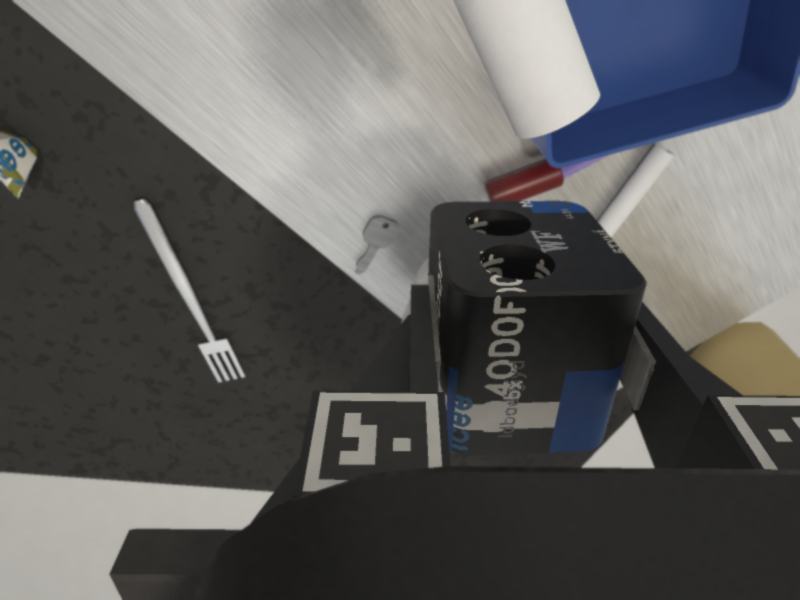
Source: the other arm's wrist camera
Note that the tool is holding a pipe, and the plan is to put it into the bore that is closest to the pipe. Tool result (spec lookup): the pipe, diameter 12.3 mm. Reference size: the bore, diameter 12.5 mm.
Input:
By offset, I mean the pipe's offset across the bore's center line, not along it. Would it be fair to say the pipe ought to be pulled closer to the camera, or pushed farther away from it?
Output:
pushed
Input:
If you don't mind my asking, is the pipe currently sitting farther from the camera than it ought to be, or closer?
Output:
closer
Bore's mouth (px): [517, 261]
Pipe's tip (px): [555, 113]
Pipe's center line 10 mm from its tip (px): [527, 45]
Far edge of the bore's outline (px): [519, 245]
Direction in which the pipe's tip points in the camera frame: [0.50, 0.74, 0.46]
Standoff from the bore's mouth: 24.8 mm
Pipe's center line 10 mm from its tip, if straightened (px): [568, 34]
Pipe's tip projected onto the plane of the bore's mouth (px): [532, 268]
